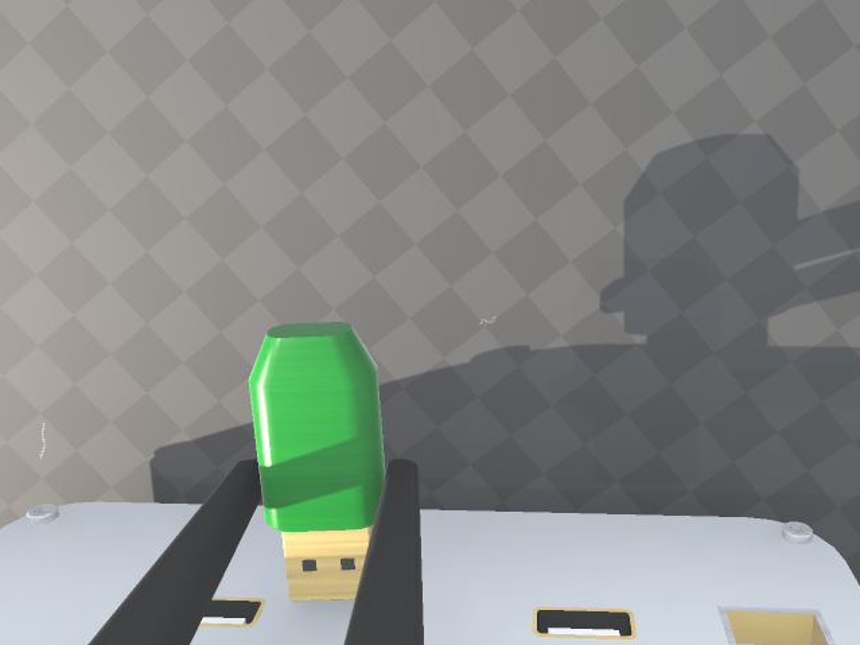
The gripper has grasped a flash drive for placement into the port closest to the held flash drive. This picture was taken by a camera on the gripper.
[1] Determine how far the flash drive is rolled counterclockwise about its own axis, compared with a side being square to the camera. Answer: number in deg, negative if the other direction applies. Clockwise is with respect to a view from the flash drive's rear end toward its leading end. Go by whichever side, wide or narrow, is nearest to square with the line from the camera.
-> -13
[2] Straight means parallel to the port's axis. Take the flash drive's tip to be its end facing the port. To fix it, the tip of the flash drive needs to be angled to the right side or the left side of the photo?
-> It needs to be angled to the left side.
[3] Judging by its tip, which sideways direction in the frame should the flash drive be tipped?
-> Left
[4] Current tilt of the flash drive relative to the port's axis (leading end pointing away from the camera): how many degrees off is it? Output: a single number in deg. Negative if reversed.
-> -1
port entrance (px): (211, 611)
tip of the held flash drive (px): (334, 591)
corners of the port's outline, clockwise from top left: (174, 598), (262, 601), (250, 624), (159, 621)
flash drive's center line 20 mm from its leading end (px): (322, 462)
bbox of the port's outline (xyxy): [159, 598, 262, 624]
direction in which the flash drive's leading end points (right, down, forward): [0.04, 0.97, 0.26]
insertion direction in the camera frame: [0.00, 0.97, 0.26]
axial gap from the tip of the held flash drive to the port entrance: 0.2 cm
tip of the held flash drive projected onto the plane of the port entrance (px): (335, 602)
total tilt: 2°
